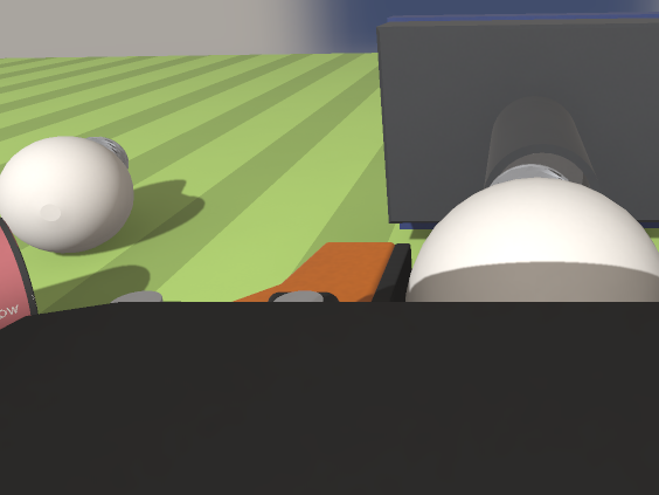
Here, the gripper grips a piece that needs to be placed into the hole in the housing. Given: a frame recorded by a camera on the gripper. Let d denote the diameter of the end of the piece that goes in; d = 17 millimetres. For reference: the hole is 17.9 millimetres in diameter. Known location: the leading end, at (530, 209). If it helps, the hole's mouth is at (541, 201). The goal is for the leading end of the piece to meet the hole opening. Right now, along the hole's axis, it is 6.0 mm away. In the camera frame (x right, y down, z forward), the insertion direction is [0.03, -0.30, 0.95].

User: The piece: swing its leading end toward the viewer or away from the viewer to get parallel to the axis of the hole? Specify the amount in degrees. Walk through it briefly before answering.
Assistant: If it were straight, the piece would be seen about 19° from end-on
It's seen about 19° from end-on
Its tail end leans 19 - 19 = 0°
Answer: 0 degrees

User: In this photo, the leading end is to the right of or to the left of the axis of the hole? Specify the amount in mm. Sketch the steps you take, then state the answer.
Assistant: Leading end at (530, 209), hole at (541, 201)
Gap along the axis ≈ 6.0 mm
Pushed straight in, it lands at (530, 198)
Its miss has a component of 11.4 px to the left
Scale that way ≈ 5.63 px/mm
Offset = 11.4 / 5.63 = 2.0 mm
Answer: left, 2.0 mm

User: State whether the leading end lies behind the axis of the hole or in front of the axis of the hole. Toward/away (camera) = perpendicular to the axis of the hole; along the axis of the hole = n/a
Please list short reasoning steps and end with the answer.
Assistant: Leading end at (530, 209), hole at (541, 201)
Gap along the axis ≈ 6.0 mm
Pushed straight in, it lands at (530, 198)
Its miss has a component of 4.3 px toward the viewer
Scale that way ≈ 5.34 px/mm
Offset = 4.3 / 5.34 = 0.8 mm
Answer: in front

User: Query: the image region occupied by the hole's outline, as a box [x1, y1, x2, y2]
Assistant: [492, 153, 592, 248]

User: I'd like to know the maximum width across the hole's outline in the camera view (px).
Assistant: 101 px

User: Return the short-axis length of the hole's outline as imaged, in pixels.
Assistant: 95 px

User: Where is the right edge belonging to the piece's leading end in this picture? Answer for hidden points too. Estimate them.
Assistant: (576, 205)

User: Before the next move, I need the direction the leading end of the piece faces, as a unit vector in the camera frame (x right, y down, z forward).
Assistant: [0.03, -0.30, 0.95]

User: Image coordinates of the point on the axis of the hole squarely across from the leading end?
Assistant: (543, 212)
